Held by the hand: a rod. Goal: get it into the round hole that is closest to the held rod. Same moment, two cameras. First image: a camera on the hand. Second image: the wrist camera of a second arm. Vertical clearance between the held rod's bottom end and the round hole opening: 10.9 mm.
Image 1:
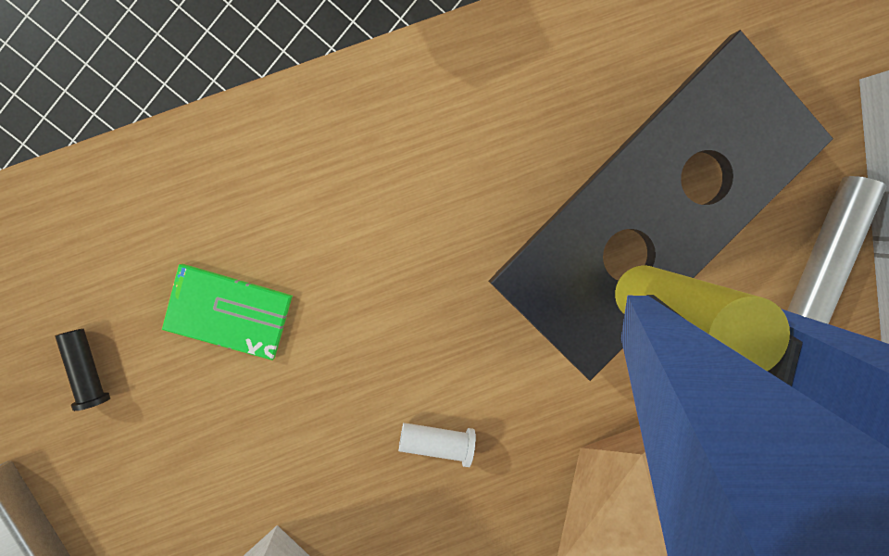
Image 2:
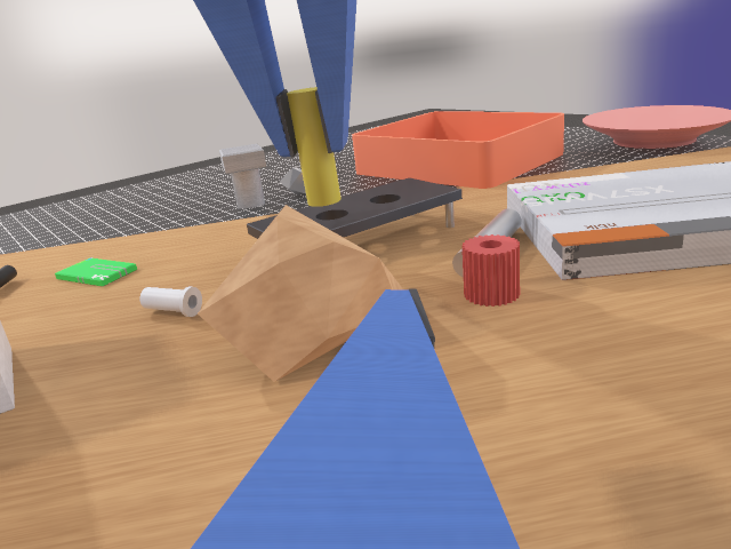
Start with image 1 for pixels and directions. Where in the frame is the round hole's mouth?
[629, 255]
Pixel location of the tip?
[642, 292]
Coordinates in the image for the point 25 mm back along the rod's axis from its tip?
[680, 308]
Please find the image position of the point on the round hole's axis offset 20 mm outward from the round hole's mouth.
[657, 260]
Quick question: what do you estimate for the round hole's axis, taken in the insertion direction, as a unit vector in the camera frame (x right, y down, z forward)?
[-0.07, -0.11, 0.99]
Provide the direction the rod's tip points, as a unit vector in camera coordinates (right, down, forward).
[-0.04, -0.14, 0.99]
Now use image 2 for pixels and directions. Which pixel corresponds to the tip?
[324, 201]
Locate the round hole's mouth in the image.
[332, 214]
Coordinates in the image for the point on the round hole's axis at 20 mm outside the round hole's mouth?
[327, 178]
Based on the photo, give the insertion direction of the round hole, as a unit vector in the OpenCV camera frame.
[0.11, 0.92, 0.39]
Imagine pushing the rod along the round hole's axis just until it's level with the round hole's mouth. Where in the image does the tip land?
[327, 221]
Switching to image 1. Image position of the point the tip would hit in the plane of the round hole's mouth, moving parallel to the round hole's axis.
[628, 288]
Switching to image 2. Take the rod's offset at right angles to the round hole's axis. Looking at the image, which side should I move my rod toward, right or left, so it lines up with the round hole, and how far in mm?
Right, 3.0 mm
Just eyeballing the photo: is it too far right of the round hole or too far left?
It's too far left.
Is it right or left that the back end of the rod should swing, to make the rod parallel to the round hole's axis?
Right
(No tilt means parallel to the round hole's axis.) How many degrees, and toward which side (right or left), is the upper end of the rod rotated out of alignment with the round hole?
2° to the left
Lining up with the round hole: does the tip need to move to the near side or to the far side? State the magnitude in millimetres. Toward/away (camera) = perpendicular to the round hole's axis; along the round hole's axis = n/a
10.5 mm to the far side
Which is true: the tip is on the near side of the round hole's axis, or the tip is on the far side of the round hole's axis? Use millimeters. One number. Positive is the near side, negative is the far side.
10.5
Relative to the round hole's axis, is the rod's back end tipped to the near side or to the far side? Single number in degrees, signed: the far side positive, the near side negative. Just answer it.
-1
